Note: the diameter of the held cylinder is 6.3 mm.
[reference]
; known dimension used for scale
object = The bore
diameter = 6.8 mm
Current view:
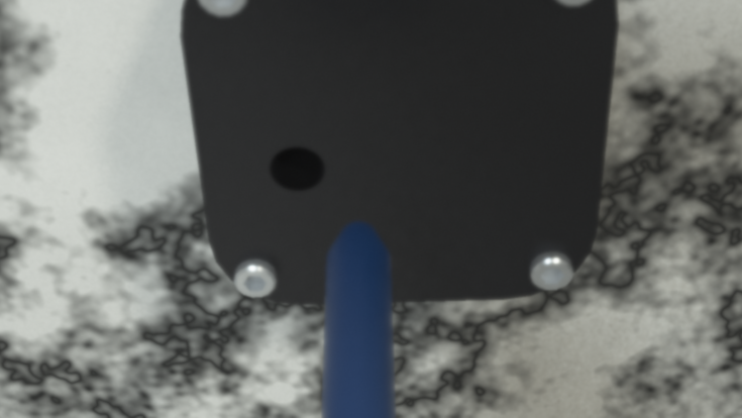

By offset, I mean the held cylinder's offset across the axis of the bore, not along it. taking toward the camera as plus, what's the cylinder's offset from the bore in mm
+9.2 mm
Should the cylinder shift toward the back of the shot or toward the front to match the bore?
Toward the back
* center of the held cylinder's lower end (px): (358,235)
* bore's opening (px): (297,169)
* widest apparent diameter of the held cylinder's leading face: 34 px
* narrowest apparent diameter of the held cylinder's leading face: 26 px
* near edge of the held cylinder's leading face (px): (359,221)
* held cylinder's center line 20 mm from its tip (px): (358,382)
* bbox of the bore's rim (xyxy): [269, 147, 325, 190]
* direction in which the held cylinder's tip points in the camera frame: [0.00, -0.58, 0.82]
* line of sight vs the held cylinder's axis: 41°
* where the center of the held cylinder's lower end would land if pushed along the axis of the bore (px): (358,109)
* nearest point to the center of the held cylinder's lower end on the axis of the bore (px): (288,298)
